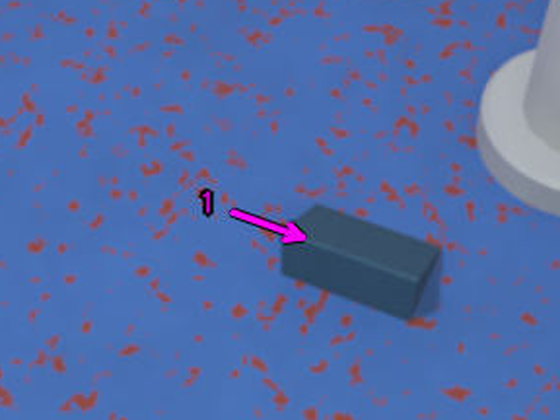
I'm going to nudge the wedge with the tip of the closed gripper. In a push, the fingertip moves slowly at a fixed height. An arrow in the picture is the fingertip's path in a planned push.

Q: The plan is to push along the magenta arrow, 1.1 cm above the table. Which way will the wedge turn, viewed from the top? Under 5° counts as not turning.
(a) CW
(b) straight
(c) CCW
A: b
